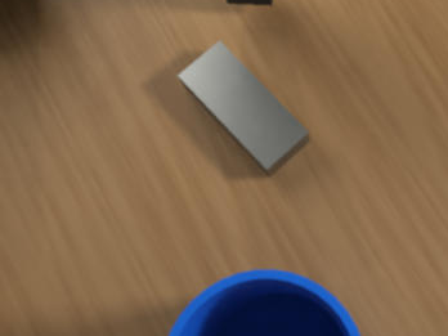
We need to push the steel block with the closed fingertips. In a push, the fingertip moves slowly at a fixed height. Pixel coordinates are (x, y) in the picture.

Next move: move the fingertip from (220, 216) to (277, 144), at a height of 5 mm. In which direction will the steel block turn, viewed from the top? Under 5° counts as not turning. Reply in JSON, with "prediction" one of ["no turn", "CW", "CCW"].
{"prediction": "CCW"}
